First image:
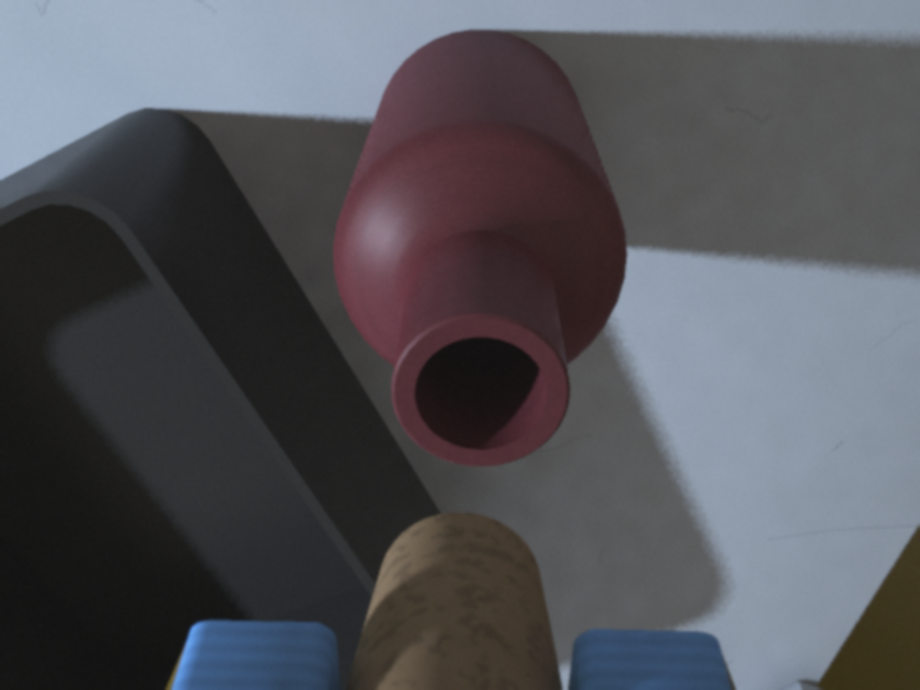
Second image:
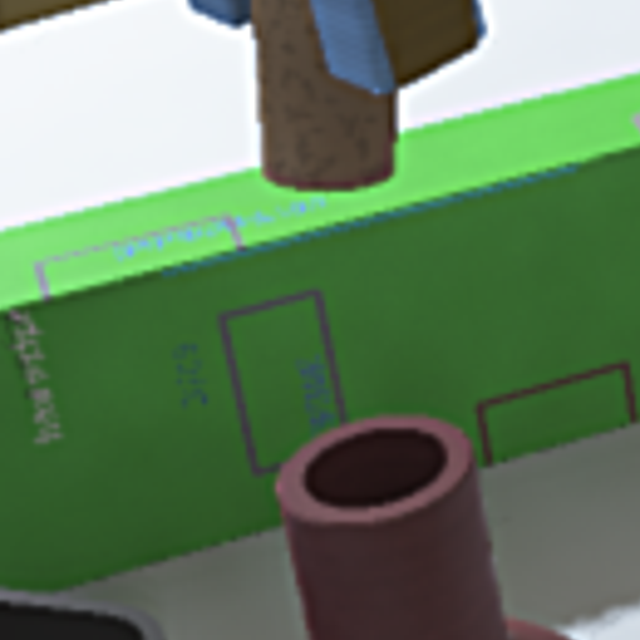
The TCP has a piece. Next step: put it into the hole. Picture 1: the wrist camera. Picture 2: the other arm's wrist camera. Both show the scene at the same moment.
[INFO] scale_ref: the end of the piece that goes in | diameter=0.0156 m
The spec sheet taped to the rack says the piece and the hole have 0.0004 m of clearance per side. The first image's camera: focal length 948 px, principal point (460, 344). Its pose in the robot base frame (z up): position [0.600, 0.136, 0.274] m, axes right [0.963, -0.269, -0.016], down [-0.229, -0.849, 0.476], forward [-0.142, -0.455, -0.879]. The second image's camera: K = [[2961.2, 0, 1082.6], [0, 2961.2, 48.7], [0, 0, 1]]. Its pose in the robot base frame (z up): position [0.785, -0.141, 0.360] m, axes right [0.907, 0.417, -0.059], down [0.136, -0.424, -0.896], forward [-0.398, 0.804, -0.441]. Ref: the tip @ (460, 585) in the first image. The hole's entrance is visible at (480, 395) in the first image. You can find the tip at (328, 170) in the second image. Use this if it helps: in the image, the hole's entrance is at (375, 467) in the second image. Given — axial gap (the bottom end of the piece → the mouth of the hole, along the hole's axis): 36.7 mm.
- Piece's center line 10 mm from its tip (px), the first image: (457, 652)
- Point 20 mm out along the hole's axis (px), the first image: (481, 493)
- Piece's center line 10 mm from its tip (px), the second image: (328, 83)
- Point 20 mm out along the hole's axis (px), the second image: (345, 317)
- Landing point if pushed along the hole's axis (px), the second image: (383, 451)
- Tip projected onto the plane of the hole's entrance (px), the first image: (464, 377)
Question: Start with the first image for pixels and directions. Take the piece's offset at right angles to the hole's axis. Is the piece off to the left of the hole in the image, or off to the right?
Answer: It's off to the left.
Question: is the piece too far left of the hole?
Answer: yes
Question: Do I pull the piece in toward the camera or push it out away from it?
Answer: Push it out away from the camera, 2.6 mm.
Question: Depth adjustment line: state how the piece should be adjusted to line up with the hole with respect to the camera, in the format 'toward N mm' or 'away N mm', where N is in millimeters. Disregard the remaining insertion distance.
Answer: away 2.6 mm
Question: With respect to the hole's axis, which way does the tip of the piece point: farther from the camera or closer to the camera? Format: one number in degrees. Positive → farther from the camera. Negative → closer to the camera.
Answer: 12
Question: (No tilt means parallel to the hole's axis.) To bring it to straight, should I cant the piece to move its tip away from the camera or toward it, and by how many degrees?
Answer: Tip toward the camera, 12°
